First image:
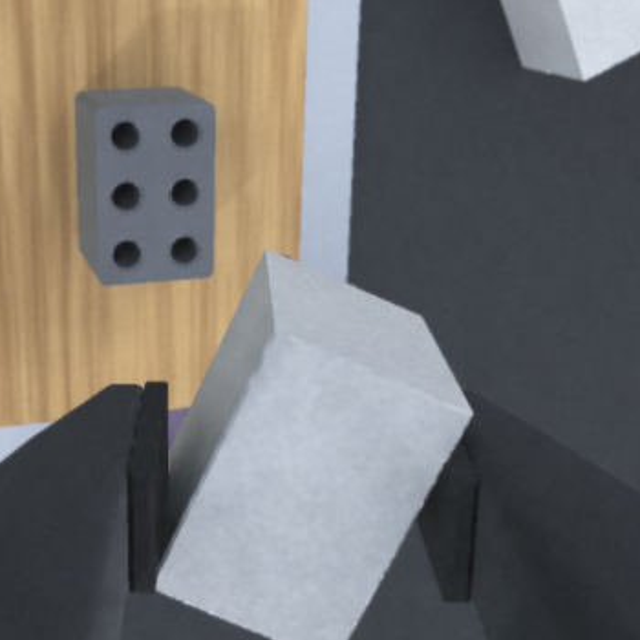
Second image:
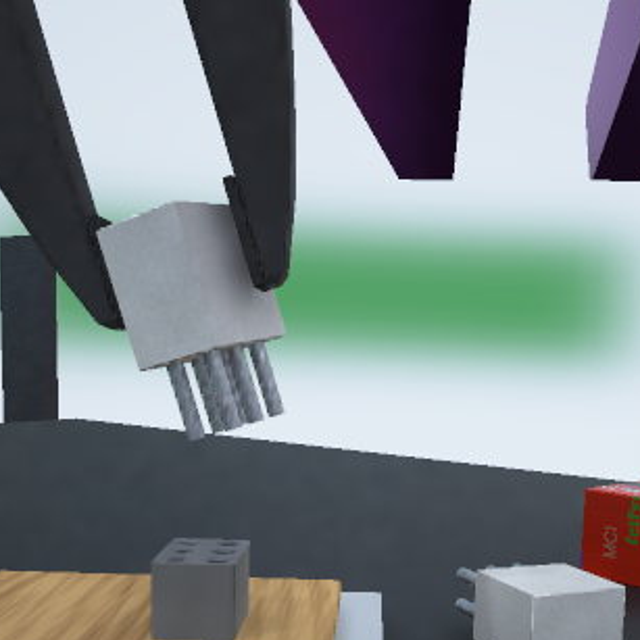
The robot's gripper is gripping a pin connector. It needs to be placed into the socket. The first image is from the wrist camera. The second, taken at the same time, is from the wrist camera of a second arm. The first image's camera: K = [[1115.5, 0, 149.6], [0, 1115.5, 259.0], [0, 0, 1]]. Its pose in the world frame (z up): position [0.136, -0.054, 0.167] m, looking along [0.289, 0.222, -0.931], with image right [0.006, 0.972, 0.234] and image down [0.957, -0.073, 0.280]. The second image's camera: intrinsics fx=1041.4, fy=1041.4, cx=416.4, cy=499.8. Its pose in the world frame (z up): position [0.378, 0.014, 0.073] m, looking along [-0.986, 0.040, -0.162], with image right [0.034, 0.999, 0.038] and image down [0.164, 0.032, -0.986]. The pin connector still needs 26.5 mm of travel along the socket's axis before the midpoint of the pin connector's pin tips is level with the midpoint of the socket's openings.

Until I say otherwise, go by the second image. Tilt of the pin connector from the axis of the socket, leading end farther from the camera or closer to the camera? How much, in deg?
4.7° closer
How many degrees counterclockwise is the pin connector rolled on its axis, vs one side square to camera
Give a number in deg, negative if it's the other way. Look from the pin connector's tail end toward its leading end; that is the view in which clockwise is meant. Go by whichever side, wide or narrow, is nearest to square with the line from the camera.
-32.3
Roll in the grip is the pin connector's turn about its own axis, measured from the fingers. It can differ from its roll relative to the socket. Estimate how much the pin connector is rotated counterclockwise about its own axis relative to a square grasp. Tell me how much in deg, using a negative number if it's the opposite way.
-23.7
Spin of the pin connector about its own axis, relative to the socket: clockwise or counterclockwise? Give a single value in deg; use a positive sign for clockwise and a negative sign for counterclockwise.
23.7
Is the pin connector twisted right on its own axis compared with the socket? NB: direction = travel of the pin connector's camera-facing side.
no
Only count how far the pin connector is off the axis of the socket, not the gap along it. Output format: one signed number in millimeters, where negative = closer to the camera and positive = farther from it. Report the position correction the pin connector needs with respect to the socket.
13
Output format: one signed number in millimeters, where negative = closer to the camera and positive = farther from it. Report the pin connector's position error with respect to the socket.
-13
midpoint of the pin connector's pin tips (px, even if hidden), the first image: (283, 342)
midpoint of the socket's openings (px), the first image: (156, 195)
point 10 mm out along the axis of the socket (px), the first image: (175, 213)
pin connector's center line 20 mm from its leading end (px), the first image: (292, 410)
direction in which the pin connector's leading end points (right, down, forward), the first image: [0.07, -0.26, 0.96]
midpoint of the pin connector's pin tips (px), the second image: (238, 426)
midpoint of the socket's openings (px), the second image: (203, 551)
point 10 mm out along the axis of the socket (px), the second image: (203, 502)
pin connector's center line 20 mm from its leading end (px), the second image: (207, 322)
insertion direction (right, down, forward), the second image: [-0.04, 0.99, 0.16]
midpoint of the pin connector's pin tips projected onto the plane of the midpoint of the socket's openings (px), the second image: (237, 565)
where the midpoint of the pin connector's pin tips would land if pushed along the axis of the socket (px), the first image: (216, 275)
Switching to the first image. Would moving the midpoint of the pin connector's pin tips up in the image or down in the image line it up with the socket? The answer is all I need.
up
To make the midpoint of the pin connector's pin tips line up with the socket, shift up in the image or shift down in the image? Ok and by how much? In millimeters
12 mm up
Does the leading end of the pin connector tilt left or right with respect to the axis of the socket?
right
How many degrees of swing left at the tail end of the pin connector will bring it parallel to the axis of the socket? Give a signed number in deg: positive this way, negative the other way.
-17.6
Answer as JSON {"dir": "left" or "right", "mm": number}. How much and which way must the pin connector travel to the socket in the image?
{"dir": "left", "mm": 8}
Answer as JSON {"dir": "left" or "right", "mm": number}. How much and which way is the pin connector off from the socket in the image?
{"dir": "right", "mm": 8}
